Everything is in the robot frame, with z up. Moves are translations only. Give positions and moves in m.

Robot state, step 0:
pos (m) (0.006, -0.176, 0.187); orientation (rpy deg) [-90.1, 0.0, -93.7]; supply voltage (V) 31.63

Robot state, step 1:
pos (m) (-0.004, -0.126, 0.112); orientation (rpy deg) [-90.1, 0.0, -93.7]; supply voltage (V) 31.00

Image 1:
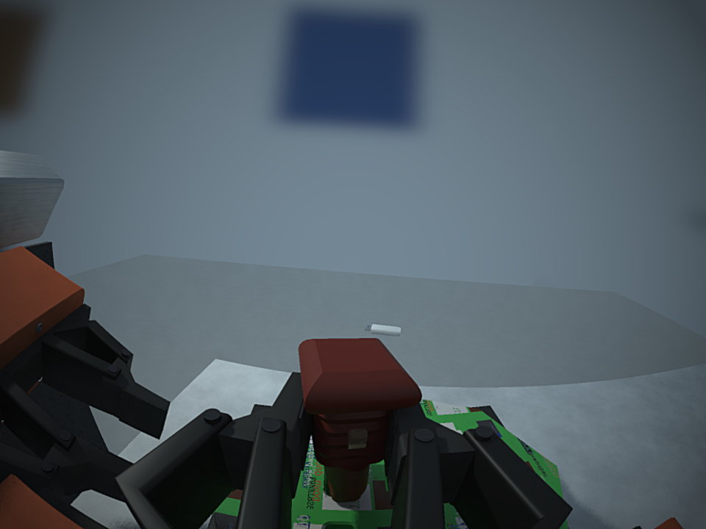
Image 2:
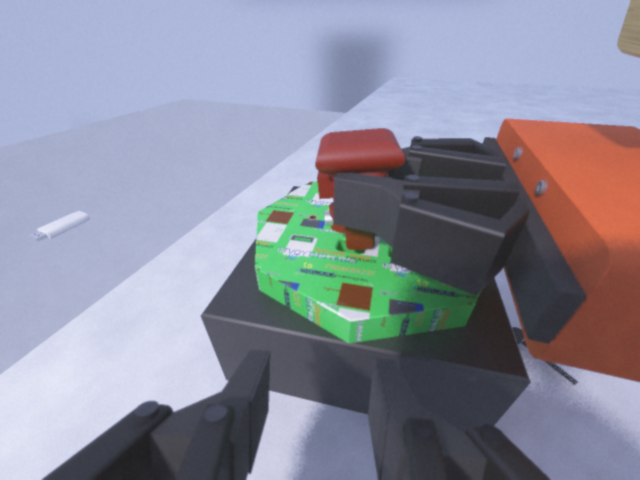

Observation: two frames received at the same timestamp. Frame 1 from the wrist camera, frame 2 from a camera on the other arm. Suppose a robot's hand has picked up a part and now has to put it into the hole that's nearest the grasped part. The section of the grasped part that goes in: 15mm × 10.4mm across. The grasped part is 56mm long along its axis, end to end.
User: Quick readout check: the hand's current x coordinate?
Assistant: -0.004 m

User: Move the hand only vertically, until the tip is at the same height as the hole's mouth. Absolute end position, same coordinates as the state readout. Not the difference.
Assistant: (-0.004, -0.126, 0.111)
